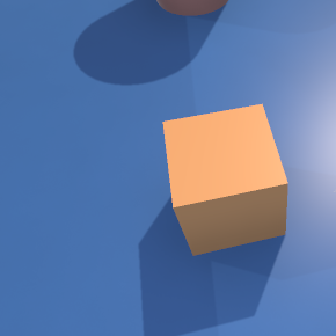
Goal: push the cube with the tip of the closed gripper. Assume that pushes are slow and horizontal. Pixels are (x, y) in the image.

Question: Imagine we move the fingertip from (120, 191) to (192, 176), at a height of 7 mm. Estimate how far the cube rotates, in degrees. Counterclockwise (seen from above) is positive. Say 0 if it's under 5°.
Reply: -16

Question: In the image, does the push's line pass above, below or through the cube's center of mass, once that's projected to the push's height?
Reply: Above it

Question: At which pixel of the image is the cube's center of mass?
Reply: (227, 180)

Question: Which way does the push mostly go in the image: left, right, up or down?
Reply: right
